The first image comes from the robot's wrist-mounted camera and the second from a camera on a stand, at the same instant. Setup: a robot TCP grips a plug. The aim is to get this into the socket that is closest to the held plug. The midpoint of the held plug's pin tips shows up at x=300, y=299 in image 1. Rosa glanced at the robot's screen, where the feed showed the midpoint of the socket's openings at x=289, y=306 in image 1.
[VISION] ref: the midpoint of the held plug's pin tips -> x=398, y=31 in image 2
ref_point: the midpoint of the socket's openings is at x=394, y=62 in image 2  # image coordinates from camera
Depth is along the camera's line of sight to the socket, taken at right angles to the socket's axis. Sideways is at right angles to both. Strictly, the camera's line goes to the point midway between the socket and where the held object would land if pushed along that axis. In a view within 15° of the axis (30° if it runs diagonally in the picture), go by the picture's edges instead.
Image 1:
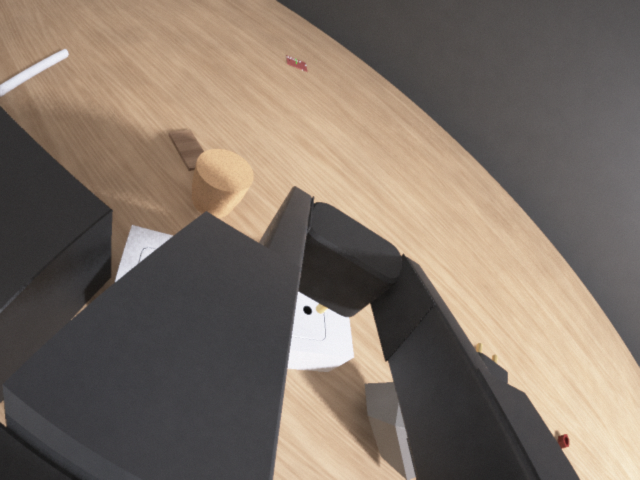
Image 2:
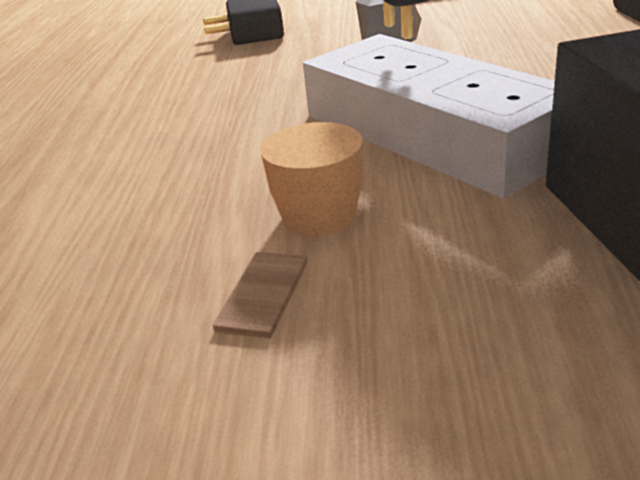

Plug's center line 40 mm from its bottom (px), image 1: x=349, y=249
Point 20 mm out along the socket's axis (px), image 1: x=308, y=286
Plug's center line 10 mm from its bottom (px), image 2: x=397, y=6
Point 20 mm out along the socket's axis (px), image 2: x=392, y=14
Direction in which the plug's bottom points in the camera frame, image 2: [0.10, 0.83, 0.55]
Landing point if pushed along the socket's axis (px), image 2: x=399, y=60
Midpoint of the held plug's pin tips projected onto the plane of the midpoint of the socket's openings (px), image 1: x=289, y=311
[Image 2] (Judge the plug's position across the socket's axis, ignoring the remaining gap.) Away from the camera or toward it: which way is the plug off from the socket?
away
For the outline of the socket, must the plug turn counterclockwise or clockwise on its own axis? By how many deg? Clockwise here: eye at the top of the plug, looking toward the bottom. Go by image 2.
Counterclockwise, 21 degrees
